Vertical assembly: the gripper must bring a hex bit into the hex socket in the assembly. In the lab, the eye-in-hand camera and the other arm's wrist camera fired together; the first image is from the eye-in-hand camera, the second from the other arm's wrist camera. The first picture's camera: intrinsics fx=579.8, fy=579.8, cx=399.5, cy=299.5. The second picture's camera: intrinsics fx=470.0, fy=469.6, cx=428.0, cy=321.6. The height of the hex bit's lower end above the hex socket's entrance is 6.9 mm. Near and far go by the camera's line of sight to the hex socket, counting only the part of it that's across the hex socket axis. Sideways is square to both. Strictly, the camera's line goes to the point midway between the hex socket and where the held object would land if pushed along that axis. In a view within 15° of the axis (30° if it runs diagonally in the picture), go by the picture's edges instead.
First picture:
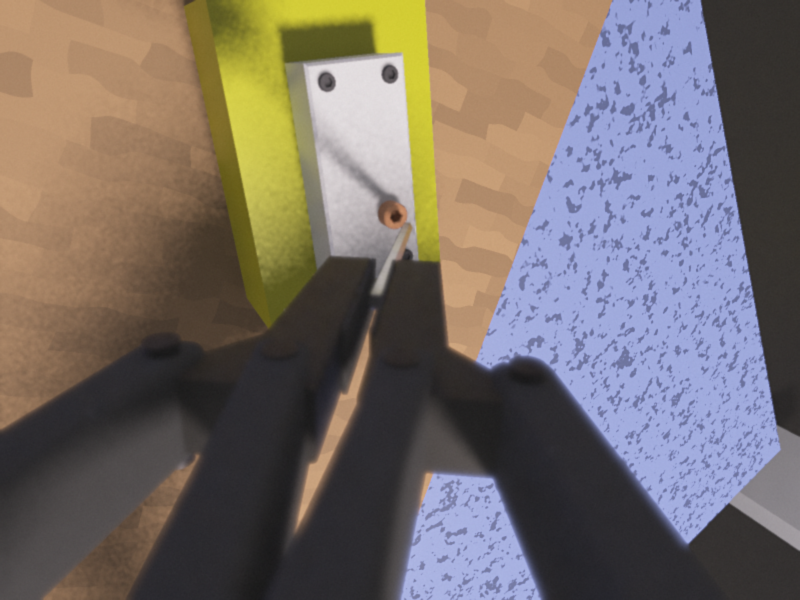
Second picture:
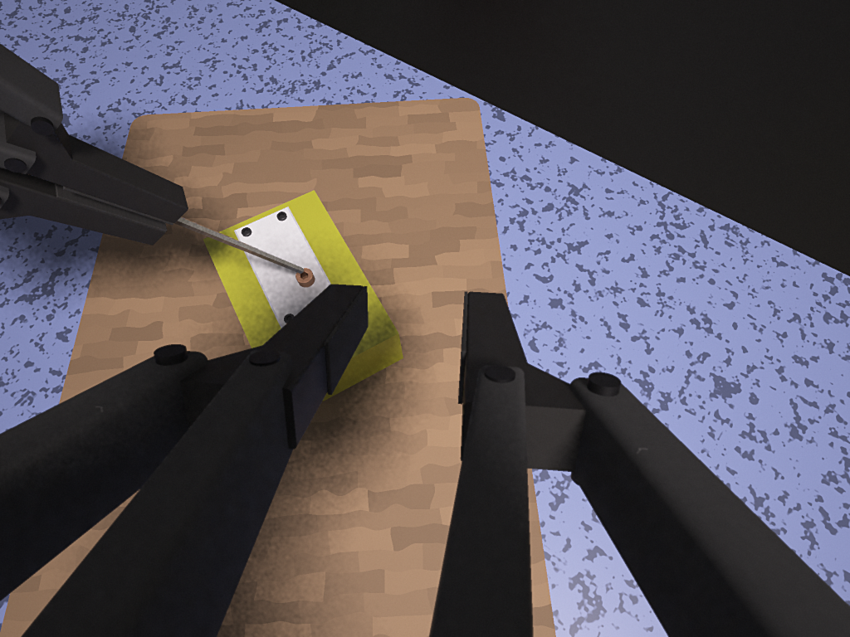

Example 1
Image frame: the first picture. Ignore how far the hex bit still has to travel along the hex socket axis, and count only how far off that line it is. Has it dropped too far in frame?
Yes

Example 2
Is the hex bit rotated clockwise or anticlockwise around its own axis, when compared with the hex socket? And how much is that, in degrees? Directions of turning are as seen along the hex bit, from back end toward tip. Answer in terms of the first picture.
Clockwise, 9 degrees

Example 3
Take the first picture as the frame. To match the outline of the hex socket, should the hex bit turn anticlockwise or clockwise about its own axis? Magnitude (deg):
Anticlockwise, 9 degrees

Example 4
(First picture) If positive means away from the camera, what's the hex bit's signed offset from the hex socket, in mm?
+1.0 mm

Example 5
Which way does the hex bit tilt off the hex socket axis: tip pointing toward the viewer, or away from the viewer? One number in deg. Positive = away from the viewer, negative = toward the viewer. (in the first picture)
31

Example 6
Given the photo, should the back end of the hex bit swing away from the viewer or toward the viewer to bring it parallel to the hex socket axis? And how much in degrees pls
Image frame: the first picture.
Away, 31 degrees
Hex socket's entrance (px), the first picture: (396, 216)
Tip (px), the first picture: (407, 227)
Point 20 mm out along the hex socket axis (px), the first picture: (427, 232)
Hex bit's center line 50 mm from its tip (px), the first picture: (391, 265)
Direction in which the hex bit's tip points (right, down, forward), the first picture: [0.09, -0.29, 0.95]
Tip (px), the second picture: (301, 270)
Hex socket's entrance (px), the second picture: (303, 274)
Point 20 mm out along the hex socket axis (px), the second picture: (292, 253)
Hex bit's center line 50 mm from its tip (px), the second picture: (205, 231)
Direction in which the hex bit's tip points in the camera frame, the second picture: [0.53, 0.22, 0.82]
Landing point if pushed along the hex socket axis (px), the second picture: (305, 277)
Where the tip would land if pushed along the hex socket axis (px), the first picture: (397, 221)
